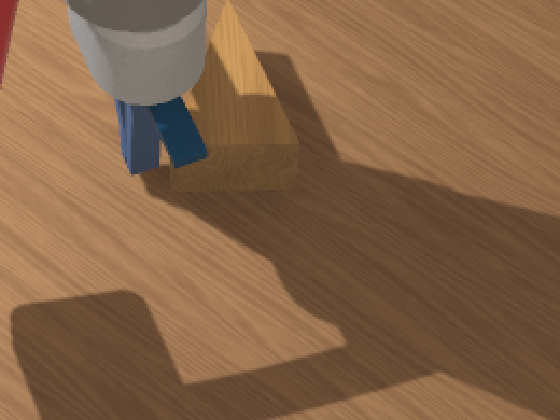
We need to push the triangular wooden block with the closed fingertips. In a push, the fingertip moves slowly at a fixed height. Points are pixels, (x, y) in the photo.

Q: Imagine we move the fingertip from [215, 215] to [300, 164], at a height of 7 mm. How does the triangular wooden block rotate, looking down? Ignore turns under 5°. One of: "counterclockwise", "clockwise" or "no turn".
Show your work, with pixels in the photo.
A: In the photo, it goes mostly right.
The center of mass is at [231, 117]. Projected to the push's height, it's at [230, 133].
The push's line passes below the center of mass.
Pushing right, below the center of mass, turns it counterclockwise.
Answer: counterclockwise
